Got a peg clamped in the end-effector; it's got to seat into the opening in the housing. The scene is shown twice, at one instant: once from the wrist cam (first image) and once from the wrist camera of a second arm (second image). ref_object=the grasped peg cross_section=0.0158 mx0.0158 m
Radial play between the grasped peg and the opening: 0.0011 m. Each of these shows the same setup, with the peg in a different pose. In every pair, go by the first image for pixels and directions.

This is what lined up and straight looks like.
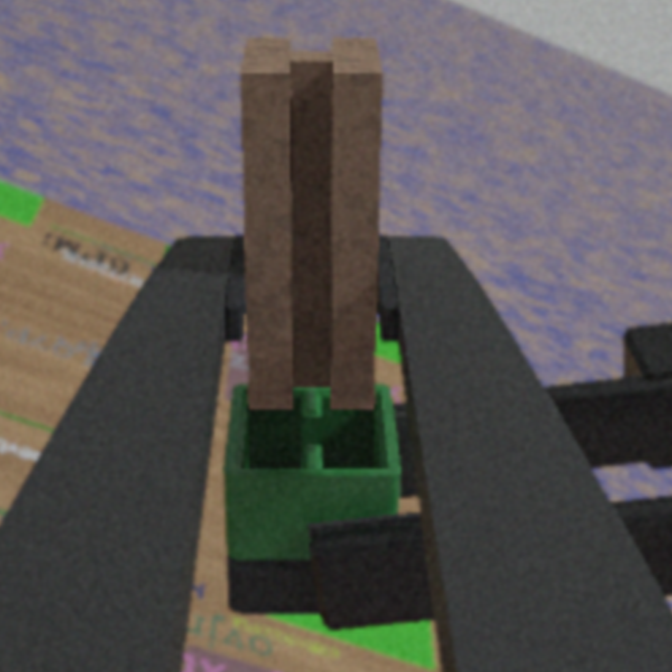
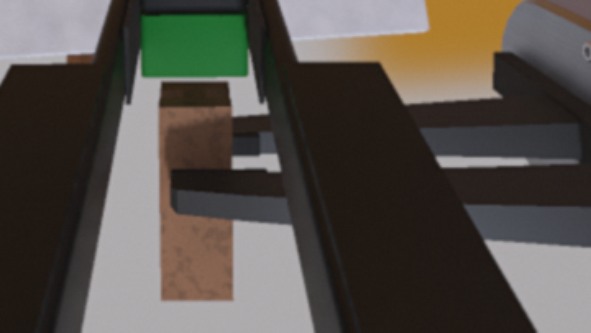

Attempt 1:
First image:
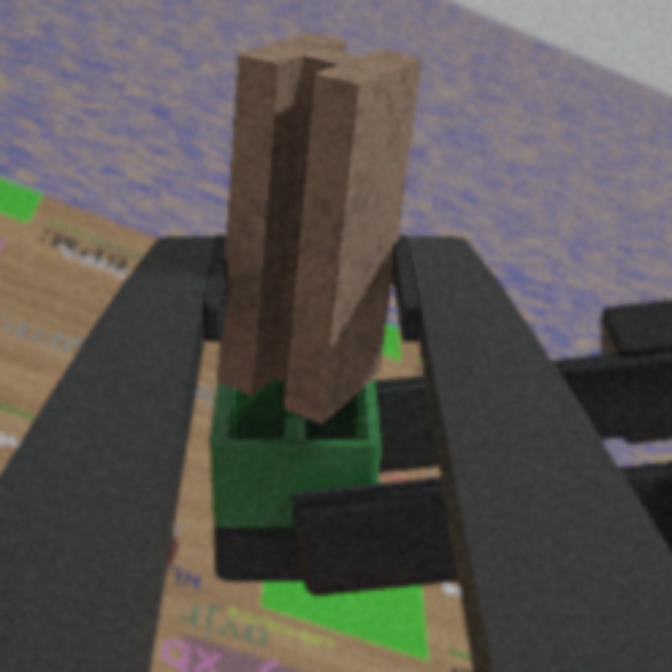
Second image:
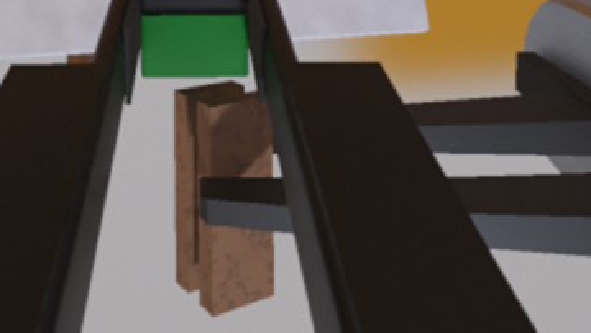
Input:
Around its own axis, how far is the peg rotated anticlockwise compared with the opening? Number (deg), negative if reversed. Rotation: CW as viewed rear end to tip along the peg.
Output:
-31
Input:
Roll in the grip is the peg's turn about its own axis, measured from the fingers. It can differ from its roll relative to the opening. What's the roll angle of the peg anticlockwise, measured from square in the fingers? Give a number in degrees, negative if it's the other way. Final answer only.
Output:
-31
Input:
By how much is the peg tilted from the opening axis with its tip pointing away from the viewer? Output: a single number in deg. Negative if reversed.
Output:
0
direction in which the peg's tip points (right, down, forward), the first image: [-0.09, 0.90, 0.42]
